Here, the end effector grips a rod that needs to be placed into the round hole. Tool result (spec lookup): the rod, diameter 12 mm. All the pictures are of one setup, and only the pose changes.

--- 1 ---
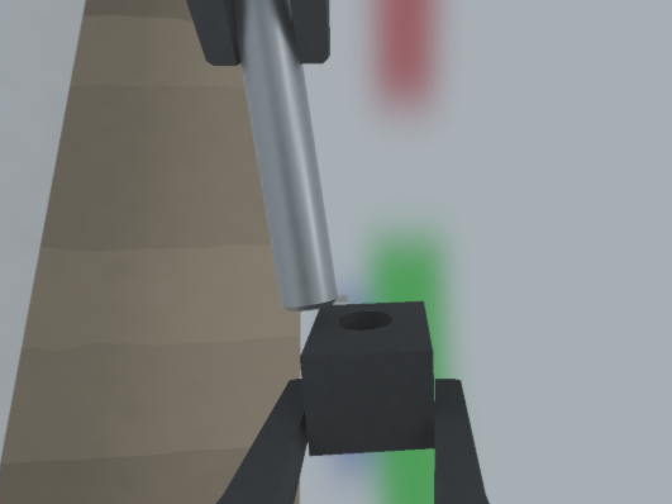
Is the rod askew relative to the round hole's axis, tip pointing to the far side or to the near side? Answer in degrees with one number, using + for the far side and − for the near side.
-9
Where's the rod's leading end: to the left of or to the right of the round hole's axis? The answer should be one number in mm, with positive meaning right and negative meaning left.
-11
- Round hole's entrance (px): [365, 320]
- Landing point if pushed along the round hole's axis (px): [312, 323]

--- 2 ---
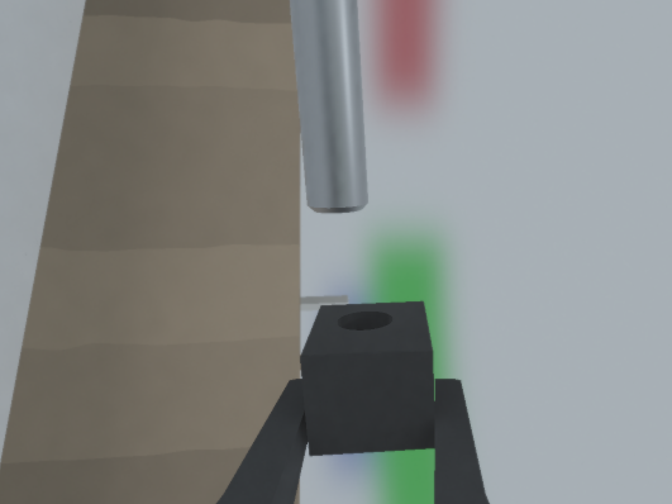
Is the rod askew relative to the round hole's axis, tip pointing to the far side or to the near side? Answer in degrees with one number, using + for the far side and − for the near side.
0
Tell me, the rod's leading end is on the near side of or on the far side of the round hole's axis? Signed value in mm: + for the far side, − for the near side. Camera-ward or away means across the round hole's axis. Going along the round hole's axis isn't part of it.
-4
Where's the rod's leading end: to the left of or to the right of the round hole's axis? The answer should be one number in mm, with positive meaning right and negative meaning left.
-4
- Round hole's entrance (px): [365, 320]
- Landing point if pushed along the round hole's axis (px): [346, 327]

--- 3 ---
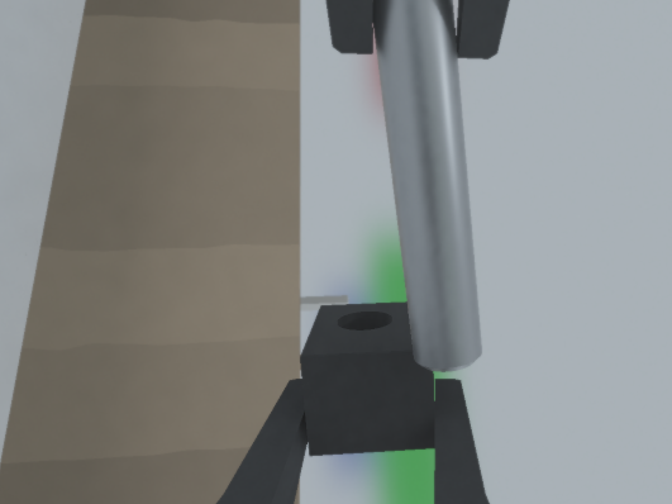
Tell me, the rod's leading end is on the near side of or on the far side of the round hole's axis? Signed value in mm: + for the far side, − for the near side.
-25
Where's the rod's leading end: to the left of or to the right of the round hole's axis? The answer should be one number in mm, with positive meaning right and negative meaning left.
16
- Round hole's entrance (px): [365, 320]
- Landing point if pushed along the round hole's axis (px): [448, 365]

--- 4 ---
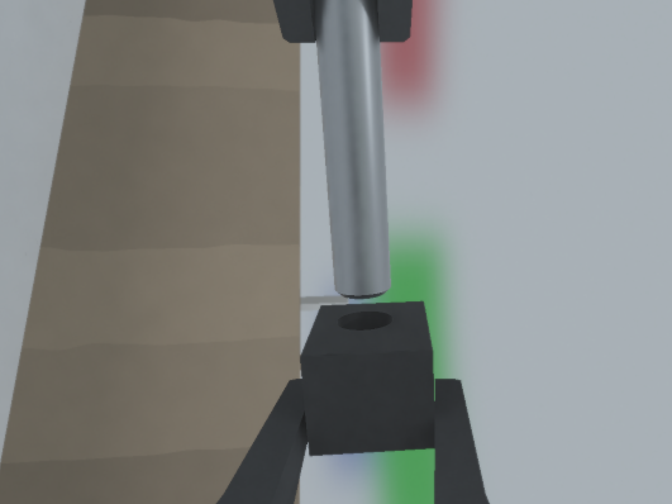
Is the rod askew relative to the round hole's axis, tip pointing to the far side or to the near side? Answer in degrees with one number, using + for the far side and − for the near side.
0
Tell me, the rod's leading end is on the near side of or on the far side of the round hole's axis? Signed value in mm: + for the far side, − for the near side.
0
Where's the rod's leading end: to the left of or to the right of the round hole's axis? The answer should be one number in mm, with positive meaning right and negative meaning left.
0
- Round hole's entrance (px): [365, 320]
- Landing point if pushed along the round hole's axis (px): [365, 320]
